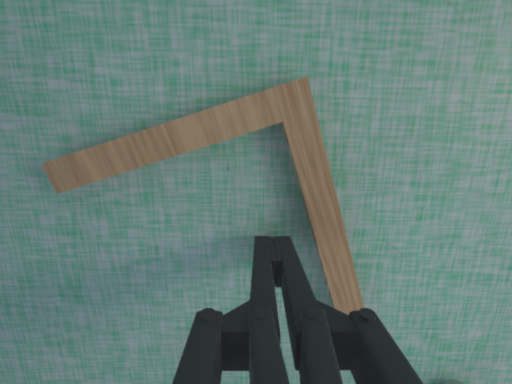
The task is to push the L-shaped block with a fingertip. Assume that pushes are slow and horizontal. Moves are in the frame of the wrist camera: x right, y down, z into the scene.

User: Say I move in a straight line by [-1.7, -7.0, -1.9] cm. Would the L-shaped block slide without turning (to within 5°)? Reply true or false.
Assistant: true

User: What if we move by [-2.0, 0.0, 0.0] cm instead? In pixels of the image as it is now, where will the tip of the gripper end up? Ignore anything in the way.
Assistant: [231, 248]

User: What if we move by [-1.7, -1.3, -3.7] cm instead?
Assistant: [231, 232]

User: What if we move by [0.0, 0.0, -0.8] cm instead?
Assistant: [273, 251]
